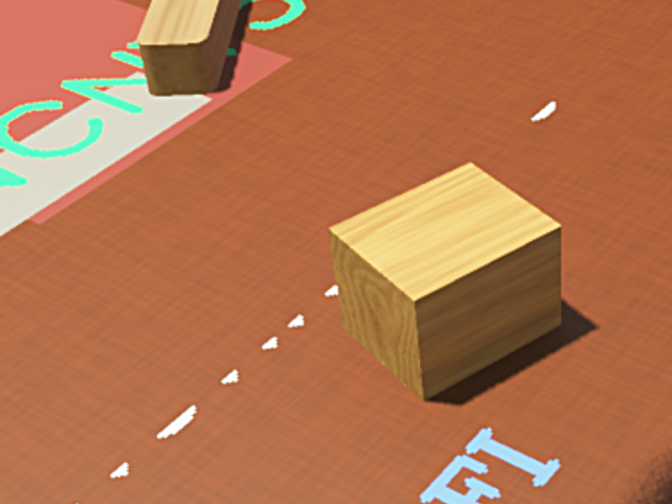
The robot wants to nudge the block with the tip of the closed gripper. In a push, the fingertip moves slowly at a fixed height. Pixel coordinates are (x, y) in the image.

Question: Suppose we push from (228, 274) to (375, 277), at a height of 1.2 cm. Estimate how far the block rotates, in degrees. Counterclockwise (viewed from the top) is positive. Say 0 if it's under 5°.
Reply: 0
